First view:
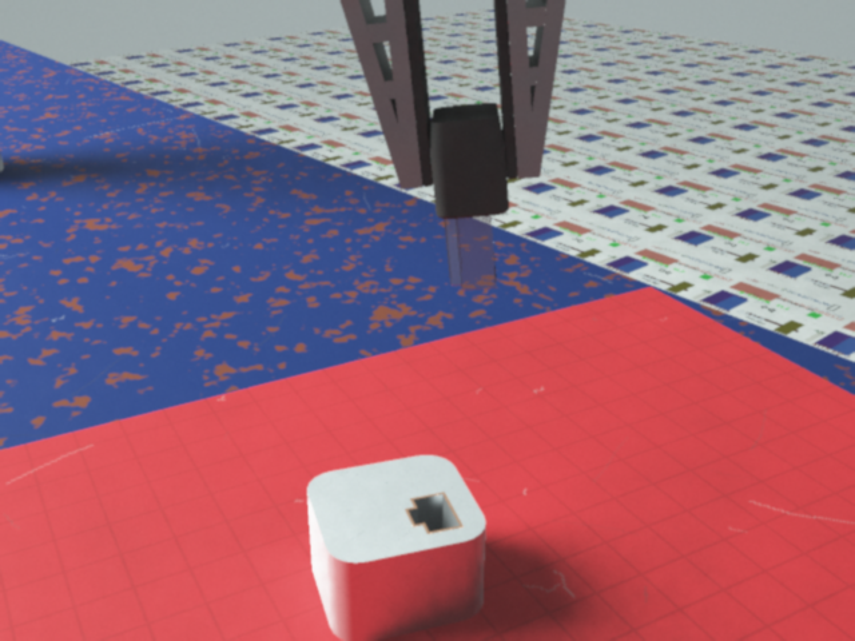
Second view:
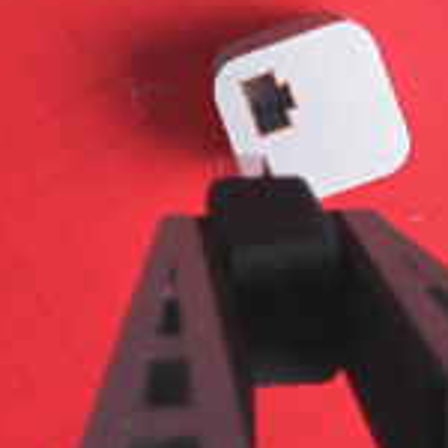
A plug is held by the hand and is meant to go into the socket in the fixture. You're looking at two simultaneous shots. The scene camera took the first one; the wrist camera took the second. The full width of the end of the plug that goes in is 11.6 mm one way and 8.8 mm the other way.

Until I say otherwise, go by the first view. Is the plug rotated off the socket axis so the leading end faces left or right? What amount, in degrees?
Right, 6°
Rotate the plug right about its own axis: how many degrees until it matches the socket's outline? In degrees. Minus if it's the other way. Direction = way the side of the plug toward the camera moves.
20
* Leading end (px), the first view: [479, 279]
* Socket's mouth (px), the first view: [436, 512]
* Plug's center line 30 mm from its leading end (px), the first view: [466, 125]
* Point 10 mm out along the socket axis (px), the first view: [436, 475]
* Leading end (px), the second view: [240, 193]
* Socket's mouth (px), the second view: [266, 104]
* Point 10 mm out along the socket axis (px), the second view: [270, 115]
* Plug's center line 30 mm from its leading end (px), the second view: [281, 303]
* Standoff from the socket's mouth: 56.6 mm
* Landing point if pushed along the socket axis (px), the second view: [227, 101]
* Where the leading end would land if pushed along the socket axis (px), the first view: [472, 514]
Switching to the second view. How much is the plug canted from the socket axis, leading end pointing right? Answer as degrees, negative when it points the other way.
-6
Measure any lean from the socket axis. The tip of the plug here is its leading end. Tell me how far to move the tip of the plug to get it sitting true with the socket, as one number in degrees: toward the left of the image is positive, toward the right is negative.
-6°
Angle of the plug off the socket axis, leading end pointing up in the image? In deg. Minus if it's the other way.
3
